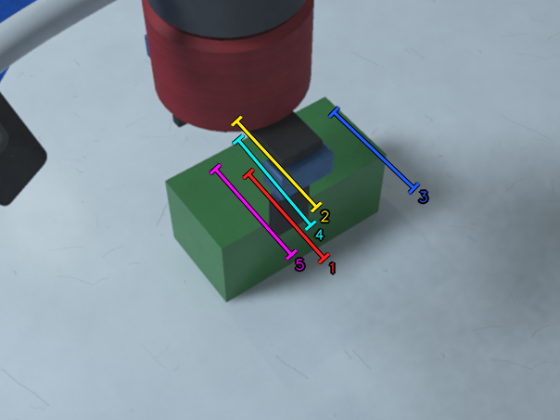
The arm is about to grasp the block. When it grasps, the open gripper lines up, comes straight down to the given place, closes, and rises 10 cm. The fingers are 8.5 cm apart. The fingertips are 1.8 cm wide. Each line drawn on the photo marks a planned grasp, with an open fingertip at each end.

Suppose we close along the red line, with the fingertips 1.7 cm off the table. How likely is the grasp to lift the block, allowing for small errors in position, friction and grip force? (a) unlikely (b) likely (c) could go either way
b
